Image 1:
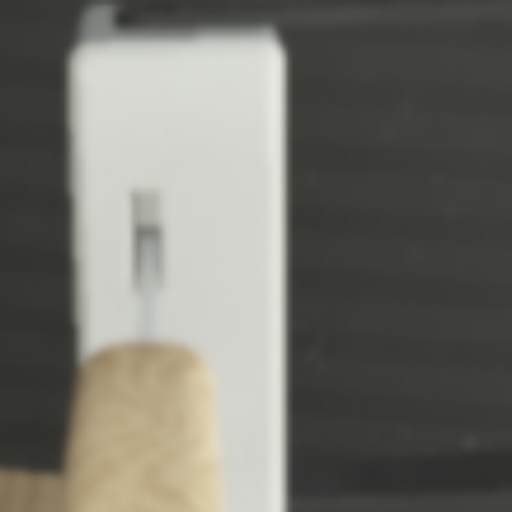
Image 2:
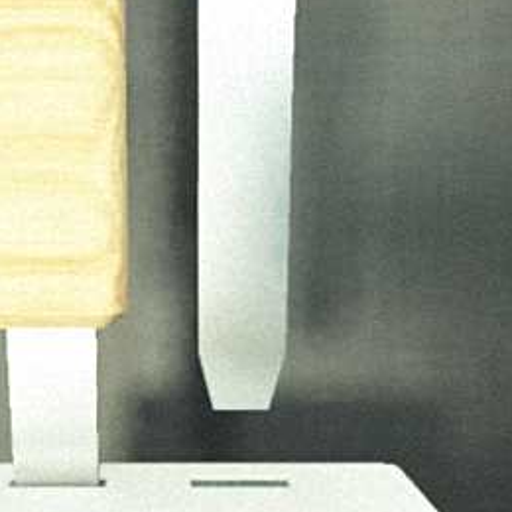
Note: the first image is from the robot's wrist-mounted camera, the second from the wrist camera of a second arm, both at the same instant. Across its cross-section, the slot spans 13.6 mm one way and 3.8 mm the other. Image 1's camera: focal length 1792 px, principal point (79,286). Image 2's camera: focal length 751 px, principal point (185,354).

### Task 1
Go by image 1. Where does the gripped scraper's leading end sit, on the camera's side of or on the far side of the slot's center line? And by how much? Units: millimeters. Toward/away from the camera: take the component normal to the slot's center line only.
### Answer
0.0 mm
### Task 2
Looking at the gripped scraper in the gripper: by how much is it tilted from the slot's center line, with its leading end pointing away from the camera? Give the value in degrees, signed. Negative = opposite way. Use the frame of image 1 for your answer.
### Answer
0
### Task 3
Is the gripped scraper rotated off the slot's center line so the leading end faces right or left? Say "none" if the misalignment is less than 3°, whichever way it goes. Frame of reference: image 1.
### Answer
none
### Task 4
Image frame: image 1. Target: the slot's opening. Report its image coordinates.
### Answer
(146,242)
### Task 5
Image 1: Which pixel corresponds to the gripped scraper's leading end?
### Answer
(151,266)
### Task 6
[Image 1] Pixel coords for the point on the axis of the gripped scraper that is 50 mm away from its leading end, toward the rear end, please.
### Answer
(147,415)
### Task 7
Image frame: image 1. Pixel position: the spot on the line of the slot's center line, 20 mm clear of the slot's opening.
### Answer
(144,288)
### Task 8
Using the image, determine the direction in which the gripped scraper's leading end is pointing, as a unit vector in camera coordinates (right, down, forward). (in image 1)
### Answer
[0.05, -0.30, 0.95]
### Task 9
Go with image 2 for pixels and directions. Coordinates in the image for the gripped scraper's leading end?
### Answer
(240,408)
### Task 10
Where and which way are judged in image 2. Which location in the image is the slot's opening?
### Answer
(239,481)
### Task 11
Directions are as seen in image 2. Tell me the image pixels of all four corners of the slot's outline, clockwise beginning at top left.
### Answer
(191,477), (285,477), (289,486), (191,486)
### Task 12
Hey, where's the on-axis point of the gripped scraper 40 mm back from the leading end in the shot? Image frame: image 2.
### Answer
(245,104)
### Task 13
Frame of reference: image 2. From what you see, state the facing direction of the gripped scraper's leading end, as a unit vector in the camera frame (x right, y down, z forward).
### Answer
[0.00, 0.98, 0.18]
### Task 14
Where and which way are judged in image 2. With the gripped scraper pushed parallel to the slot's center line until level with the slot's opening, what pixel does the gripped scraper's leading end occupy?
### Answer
(239,483)
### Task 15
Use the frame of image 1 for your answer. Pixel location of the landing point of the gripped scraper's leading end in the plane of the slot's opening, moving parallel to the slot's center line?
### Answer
(151,242)
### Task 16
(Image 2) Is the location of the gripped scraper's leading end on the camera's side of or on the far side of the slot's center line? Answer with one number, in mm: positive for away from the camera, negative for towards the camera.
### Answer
-0.7
